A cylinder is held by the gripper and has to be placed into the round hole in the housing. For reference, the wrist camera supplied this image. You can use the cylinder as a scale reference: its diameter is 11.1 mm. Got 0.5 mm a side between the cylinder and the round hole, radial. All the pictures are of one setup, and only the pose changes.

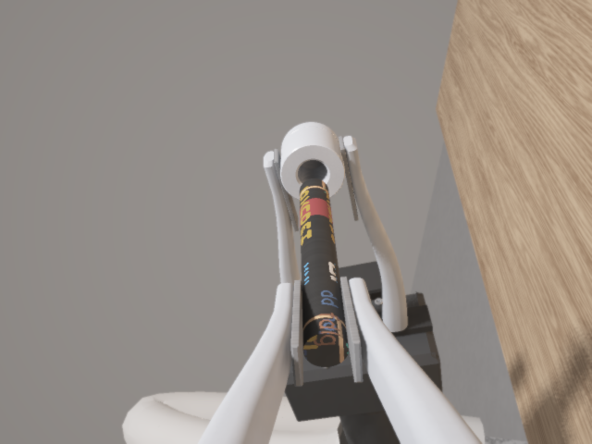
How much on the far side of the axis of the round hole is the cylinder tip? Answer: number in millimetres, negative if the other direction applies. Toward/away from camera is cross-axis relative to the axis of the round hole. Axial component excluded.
0.0
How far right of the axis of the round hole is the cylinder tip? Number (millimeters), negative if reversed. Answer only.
0.0
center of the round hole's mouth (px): (312, 174)

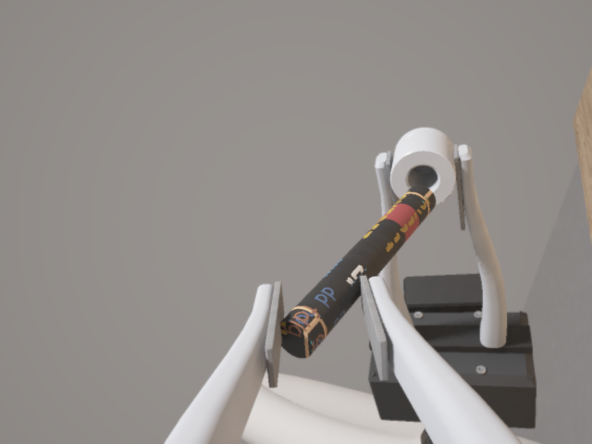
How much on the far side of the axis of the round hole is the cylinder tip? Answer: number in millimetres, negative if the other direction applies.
-4.9
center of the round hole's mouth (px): (422, 179)

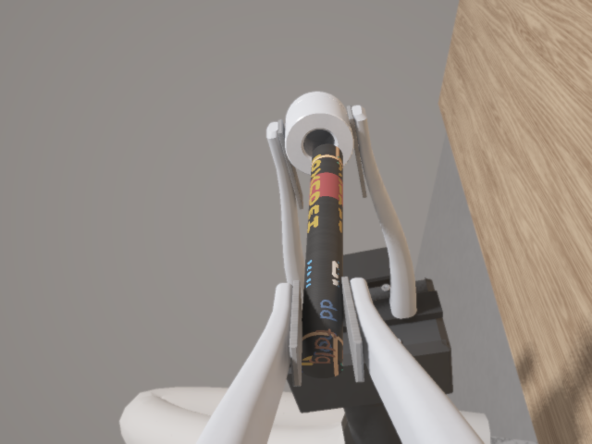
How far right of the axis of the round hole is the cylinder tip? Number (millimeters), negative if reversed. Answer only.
2.4
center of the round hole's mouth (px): (319, 145)

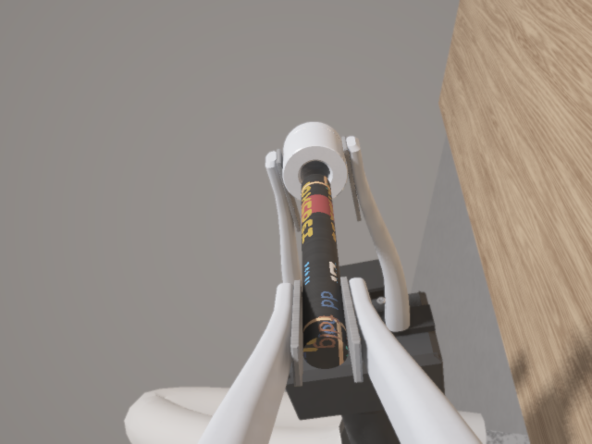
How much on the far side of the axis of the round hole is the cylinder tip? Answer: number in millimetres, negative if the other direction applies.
-1.6
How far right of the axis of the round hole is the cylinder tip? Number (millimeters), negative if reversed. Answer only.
-0.1
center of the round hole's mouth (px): (315, 175)

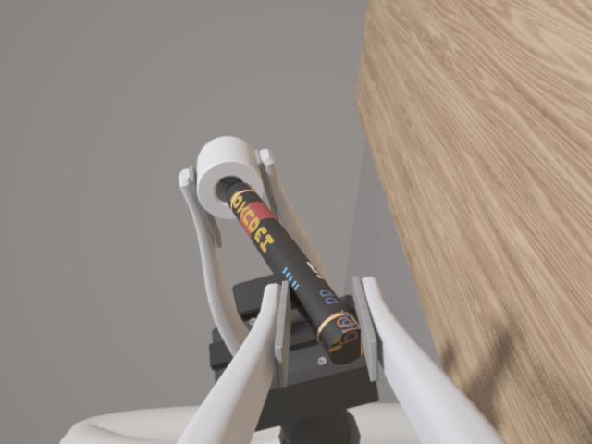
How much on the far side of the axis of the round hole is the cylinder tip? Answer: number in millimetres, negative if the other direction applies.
-4.1
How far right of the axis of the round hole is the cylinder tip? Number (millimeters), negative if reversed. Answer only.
3.3
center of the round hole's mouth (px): (230, 191)

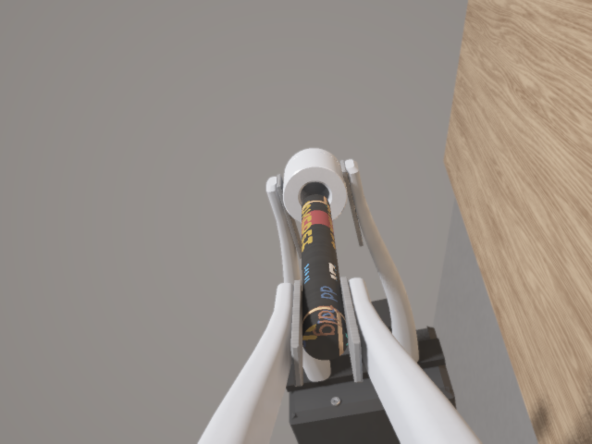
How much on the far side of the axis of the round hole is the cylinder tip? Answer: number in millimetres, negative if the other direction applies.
0.0
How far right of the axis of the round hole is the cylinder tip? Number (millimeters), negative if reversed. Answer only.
0.0
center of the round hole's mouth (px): (315, 196)

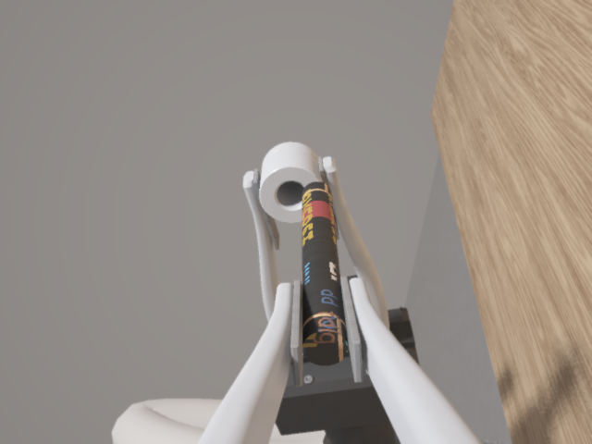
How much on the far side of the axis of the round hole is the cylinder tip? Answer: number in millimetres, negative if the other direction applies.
-5.8
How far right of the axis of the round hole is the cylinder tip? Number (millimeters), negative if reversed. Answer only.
9.8
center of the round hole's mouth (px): (291, 195)

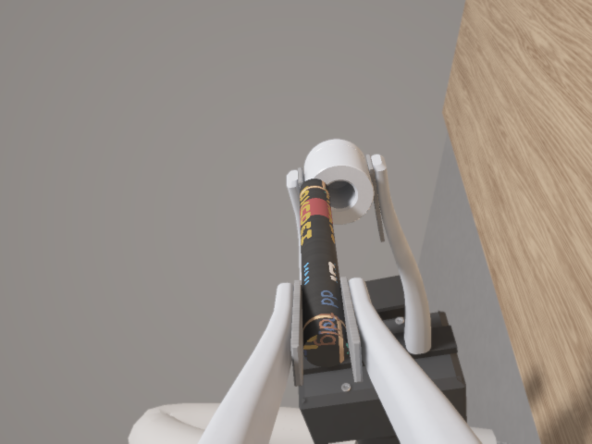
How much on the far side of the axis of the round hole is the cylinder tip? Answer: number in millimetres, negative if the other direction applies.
-3.2
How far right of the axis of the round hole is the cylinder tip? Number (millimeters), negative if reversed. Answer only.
-9.5
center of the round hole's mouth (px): (339, 195)
